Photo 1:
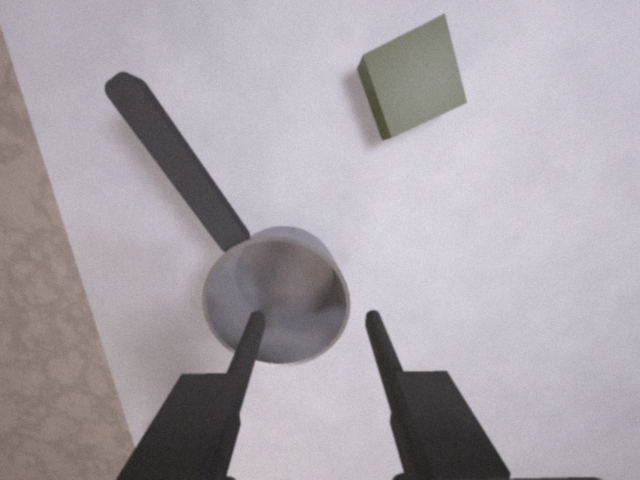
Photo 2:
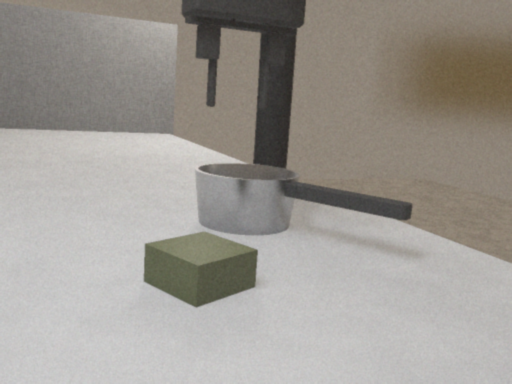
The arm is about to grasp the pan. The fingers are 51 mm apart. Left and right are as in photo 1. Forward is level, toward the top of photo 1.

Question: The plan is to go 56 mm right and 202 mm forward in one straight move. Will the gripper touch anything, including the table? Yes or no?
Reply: No
